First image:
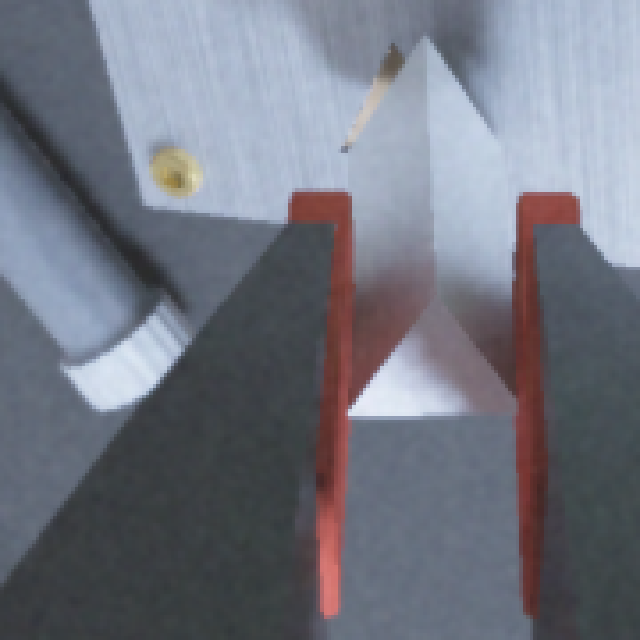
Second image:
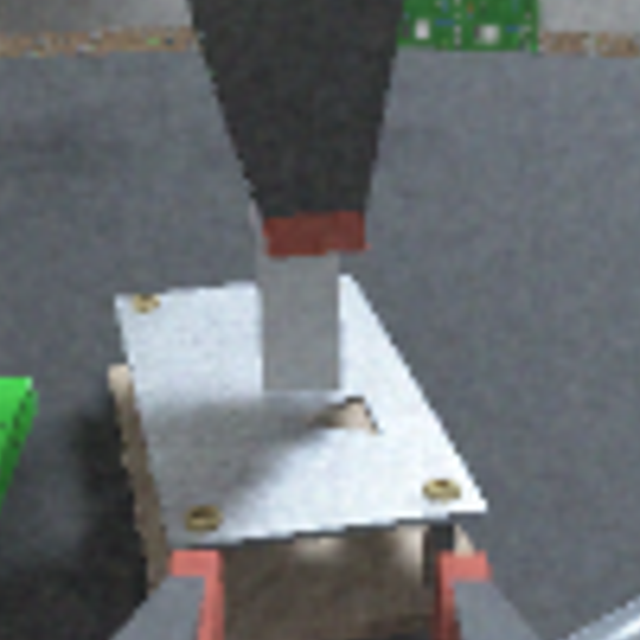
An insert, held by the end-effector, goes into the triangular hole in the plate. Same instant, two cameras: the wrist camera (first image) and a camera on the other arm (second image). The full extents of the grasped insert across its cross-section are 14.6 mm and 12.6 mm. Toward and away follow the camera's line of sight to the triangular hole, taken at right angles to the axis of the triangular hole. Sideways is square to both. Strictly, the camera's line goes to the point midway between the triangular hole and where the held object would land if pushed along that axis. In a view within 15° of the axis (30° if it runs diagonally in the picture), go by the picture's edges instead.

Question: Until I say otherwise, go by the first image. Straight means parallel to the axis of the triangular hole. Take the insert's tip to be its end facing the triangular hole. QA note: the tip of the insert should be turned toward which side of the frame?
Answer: Right
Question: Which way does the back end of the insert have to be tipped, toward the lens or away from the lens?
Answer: Away from the lens
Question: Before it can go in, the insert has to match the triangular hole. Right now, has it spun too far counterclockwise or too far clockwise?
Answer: clockwise
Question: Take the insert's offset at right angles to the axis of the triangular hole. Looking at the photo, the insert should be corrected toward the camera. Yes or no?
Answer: No
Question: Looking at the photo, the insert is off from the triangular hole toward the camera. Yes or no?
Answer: Yes
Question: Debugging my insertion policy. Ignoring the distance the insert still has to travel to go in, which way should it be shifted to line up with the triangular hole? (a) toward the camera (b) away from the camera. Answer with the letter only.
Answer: b
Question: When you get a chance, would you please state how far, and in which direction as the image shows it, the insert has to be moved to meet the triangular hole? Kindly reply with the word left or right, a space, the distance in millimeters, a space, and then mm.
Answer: left 1.1 mm
